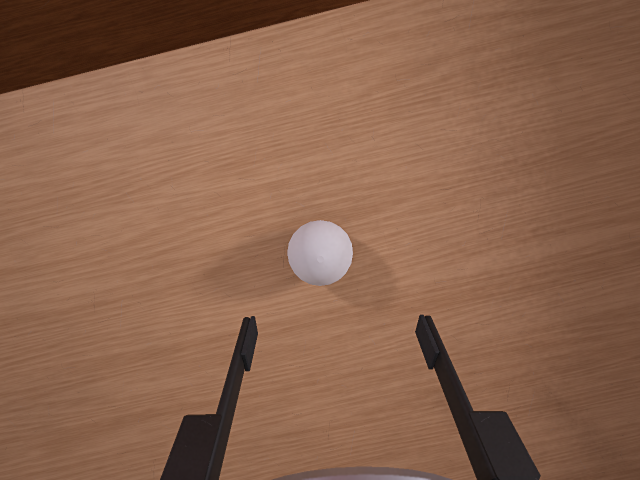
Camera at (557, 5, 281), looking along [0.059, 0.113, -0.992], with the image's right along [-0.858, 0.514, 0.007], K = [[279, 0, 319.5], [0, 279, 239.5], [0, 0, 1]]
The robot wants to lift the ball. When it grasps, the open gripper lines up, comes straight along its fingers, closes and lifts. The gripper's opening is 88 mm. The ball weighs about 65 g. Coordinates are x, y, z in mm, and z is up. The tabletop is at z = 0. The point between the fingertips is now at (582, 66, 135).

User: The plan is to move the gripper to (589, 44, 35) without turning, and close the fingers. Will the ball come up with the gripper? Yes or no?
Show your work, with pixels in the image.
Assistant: Open fingertips: (261, 260) and (359, 260)
Their height above the table: 35 mm
Way in: clear.
The fingers overlap it by 22 mm from their tips.
Width at the pads: 56 mm
Once gripped, the pads press on it about 15° from head-on.
Weight: about 65 g
Center of mass: (320, 252)
The pads can hold that.
Answer: Yes

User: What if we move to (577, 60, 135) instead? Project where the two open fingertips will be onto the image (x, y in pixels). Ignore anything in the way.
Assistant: (258, 312) and (419, 310)

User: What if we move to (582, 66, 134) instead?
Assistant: (257, 325) and (417, 323)

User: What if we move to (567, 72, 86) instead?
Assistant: (293, 292) and (415, 291)

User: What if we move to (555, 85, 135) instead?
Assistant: (317, 328) and (476, 327)

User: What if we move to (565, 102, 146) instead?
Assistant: (317, 374) and (486, 372)

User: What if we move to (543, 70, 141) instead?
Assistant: (321, 299) and (490, 297)

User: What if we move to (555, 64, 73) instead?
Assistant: (303, 270) and (418, 269)

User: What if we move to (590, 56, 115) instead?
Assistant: (243, 304) and (385, 303)
